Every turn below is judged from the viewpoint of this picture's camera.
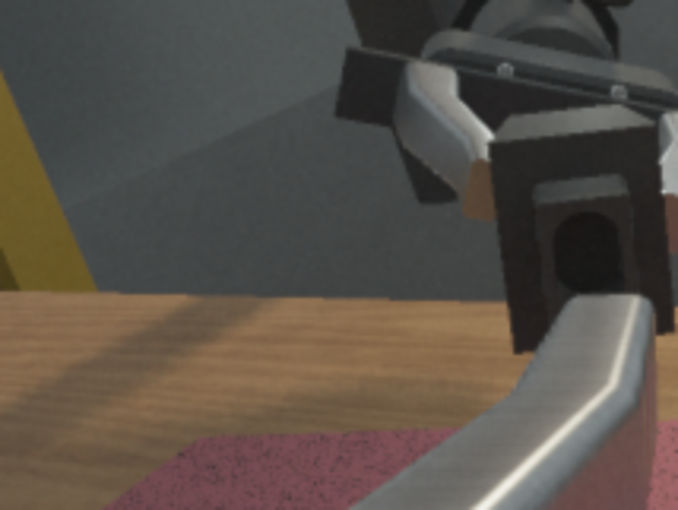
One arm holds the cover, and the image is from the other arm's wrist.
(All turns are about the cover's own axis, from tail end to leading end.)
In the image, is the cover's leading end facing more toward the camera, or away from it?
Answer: toward
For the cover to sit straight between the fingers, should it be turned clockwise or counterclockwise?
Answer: clockwise
